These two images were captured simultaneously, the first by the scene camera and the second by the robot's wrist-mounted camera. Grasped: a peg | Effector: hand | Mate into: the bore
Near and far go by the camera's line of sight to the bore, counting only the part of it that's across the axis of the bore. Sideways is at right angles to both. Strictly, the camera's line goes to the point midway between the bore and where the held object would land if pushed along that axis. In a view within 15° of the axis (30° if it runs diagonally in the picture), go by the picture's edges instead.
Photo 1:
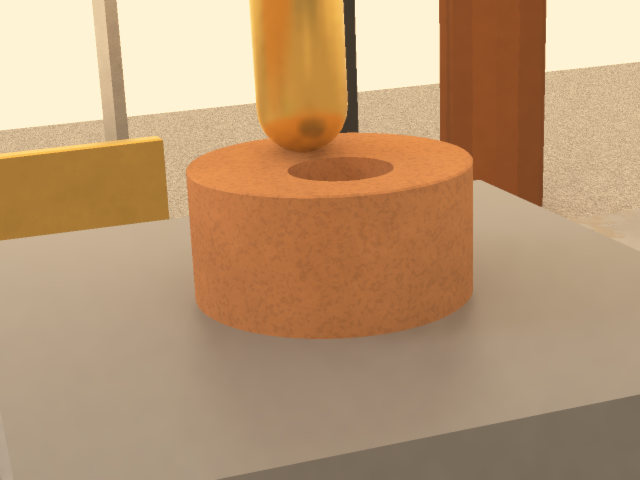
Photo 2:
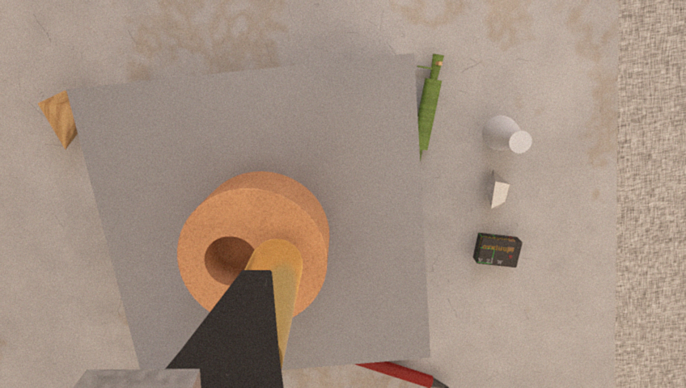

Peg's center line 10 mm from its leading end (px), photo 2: (276, 263)

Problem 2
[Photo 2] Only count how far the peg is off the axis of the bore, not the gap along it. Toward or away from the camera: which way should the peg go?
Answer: Away from the camera

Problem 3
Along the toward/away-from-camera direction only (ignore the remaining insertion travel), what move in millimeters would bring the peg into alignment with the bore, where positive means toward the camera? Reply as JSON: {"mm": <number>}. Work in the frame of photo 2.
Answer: {"mm": -13}
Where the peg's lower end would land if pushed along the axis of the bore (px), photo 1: (304, 151)
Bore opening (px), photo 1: (340, 168)
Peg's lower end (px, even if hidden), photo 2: (279, 254)
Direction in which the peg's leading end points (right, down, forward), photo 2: [0.00, -0.27, 0.96]
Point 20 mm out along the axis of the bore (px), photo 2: (220, 281)
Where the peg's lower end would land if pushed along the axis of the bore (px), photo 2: (279, 254)
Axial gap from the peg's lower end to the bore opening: 0.000 m
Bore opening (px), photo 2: (231, 261)
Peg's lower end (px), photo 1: (304, 150)
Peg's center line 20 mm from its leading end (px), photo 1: (300, 71)

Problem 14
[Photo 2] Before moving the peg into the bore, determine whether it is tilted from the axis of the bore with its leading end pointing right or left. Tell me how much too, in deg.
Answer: 0°
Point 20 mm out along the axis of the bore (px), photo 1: (337, 84)
